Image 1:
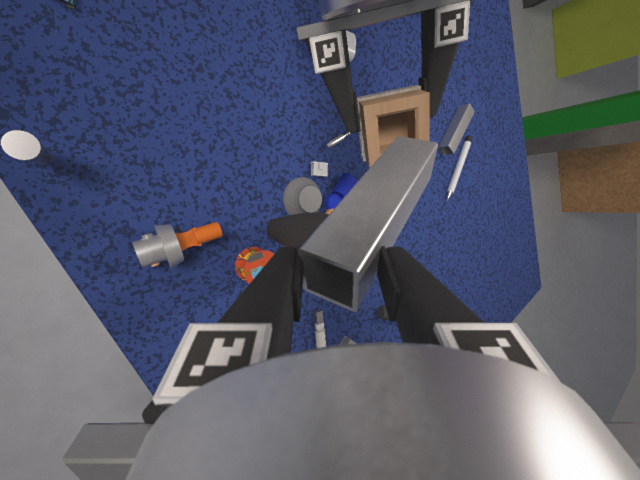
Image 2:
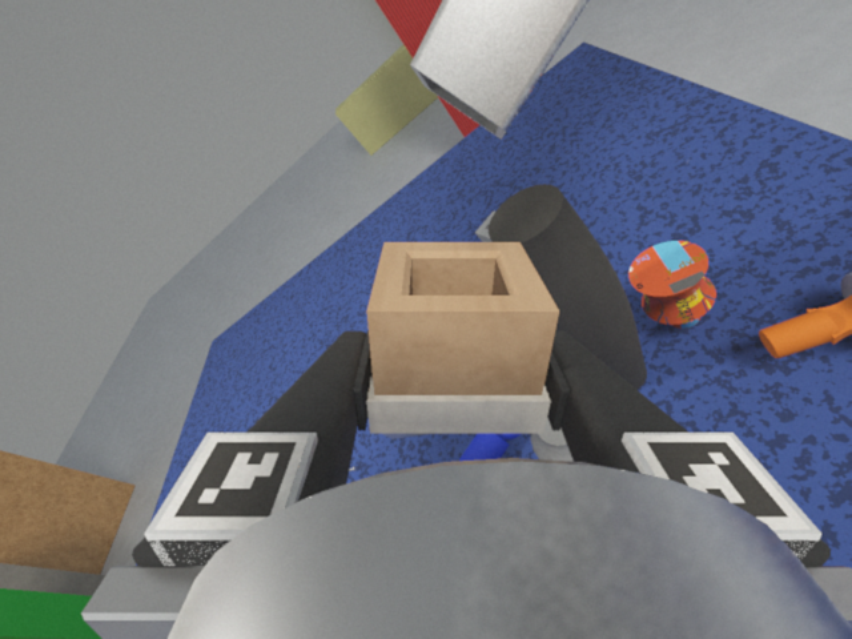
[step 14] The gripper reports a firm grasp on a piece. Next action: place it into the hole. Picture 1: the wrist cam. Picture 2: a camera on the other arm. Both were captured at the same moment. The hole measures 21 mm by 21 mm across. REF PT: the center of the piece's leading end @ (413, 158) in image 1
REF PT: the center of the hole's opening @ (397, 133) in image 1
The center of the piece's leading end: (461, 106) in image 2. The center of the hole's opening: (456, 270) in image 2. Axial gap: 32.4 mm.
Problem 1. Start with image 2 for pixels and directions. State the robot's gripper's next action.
Swing the piece's tail end 31° left and 9° closer to the camera, pivoting on its tip. Roll it 11° counterclockwise, as seen from its tail end. Move the piece 0.5 mm right and 5.7 mm closer to the camera. Then push it straight in.
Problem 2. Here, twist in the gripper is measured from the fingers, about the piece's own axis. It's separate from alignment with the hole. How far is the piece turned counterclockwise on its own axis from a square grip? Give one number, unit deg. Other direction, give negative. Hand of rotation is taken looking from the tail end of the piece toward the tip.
3
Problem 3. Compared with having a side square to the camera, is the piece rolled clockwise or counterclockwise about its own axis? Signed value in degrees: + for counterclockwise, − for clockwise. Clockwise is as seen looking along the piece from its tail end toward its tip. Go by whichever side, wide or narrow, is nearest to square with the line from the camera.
-7
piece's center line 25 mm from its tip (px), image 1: (396, 182)
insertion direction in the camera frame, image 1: [0.00, -0.52, 0.85]
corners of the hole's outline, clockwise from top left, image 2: (411, 253), (496, 253), (511, 292), (408, 292)
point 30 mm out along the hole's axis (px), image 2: (463, 122)
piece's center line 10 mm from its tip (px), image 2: (491, 54)
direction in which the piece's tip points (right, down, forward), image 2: [-0.52, 0.77, 0.37]
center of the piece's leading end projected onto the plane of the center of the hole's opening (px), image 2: (454, 260)
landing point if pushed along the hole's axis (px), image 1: (398, 143)
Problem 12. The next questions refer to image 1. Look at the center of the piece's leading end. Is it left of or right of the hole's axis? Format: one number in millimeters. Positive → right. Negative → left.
1.1
